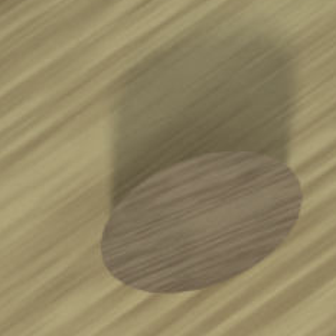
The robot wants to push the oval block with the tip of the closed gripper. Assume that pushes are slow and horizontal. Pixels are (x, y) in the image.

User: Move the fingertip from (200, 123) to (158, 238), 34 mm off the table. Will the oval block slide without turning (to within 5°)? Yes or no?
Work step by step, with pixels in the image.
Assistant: In the image, it goes mostly down.
The center of mass is at (199, 218).
The push's line passes left of the center of mass.
Pushing down, left of the center of mass, turns it counterclockwise.
Answer: No
